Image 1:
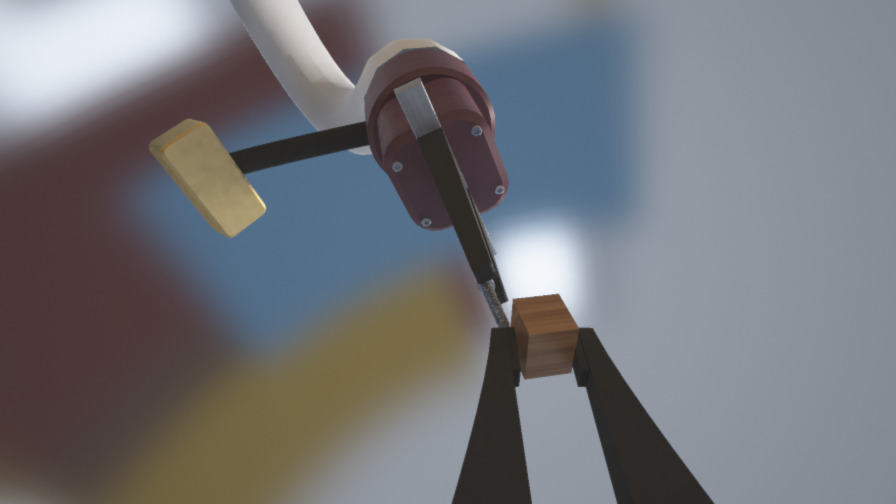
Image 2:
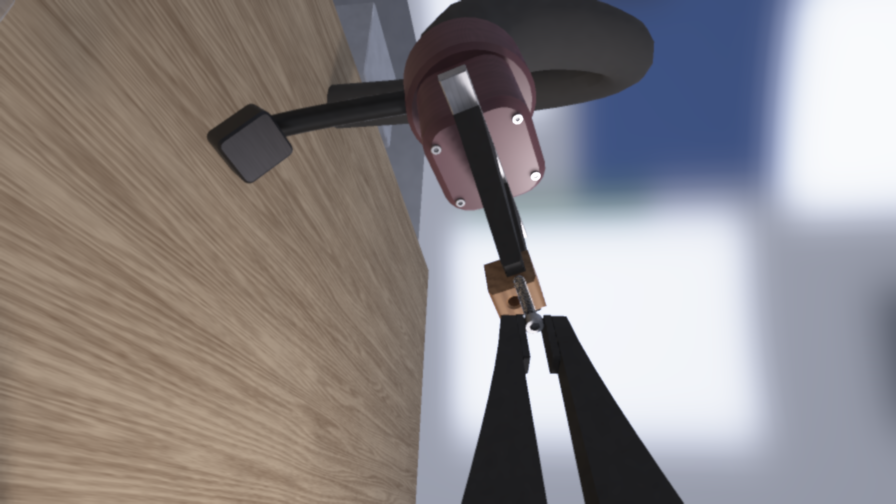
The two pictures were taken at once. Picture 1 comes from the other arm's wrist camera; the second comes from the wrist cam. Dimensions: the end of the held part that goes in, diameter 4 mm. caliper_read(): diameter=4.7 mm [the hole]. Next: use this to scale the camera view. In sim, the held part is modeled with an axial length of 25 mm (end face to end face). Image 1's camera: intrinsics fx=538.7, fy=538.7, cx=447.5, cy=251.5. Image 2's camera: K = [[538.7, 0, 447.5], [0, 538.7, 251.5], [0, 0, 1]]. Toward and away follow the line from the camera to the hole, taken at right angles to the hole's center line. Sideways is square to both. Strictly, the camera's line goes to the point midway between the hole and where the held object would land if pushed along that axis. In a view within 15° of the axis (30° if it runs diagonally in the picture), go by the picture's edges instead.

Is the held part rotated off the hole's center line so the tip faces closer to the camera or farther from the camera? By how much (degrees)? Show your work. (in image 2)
Tip at [518, 279]
20 mm back along its center line: [531, 316]
If it were straight, that would be at [528, 317]
The difference has a component of 0.7 px closer to the camera
At about 2.41 px/mm, that's 0.7 / 2.41 = 0.3 mm
Its tail end leans asin(0.3 / 20) = 1° that way, so its tip points farther from the camera
Final answer: farther, 1°

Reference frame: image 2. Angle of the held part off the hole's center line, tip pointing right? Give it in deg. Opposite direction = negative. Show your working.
Tip at [518, 279]
20 mm back along its center line: [531, 316]
If it were straight, that would be at [528, 317]
The difference has a component of 3.2 px right
At about 3.2 px/mm, that's 3.2 / 3.2 = 1.0 mm
Its tail end leans asin(1.0 / 20) = 3° that way, so its tip points left
Final answer: -3

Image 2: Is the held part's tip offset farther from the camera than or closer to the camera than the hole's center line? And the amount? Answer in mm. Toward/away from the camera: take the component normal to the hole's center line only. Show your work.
Image 2: tip at [518, 279], hole at [514, 302]
Image 1: tip at [504, 325], hole at [532, 312]
Let g be the gap along the axis, d the offset away from image 2's camera, and s the offset to the right in image 2
s ≈ 3.1 mm
In image 2 it looks -7.3 mm out along the axis: 0.64 g + 0.77 d - 0.01 s = -7.3
In image 1 it looks 0.2 mm out along the axis: 0.69 g - 0.23 d - 0.69 s = 0.2
Solving: g = 0.2 mm, d = -9.6 mm
Final answer: closer, 9.6 mm
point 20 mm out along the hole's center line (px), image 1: [515, 276]
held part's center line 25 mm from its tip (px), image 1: [484, 283]
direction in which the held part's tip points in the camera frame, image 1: [0.19, 0.49, -0.85]
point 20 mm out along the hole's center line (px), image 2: [523, 340]
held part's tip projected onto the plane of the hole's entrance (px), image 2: [518, 279]
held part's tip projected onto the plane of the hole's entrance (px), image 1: [504, 326]
